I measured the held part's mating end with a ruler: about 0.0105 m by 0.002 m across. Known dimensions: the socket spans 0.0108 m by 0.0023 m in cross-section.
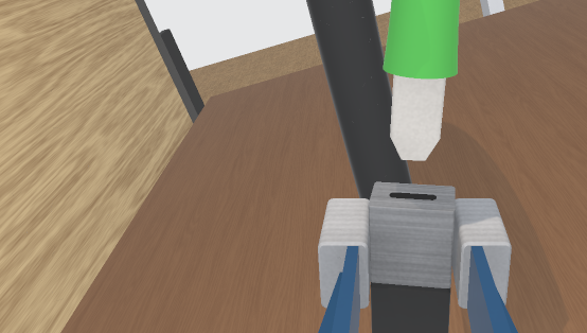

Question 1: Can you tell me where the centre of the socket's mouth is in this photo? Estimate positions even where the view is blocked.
(412, 196)

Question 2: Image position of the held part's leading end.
(413, 159)

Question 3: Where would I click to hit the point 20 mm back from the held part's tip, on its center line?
(420, 70)

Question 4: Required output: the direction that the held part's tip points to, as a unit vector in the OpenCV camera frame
[-0.05, 0.93, 0.38]

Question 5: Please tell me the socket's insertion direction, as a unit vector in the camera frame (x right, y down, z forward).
[0.00, 0.92, 0.39]

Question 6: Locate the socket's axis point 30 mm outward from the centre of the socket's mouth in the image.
(414, 70)

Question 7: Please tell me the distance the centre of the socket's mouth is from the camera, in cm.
12.0 cm

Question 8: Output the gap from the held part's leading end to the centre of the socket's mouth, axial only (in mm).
10.8

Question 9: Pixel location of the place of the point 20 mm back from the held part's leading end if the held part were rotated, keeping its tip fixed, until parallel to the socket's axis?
(414, 70)

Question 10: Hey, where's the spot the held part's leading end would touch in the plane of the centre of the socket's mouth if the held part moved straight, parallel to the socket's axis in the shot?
(412, 202)

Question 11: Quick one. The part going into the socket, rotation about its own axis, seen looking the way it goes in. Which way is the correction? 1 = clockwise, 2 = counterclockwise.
1

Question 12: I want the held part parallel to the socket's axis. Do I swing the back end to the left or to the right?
left

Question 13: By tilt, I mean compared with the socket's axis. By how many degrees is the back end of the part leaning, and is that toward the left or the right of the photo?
3°, toward the right.

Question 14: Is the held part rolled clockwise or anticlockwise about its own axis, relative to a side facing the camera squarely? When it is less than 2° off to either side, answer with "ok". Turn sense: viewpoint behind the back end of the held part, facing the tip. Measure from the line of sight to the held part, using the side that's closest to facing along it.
anticlockwise
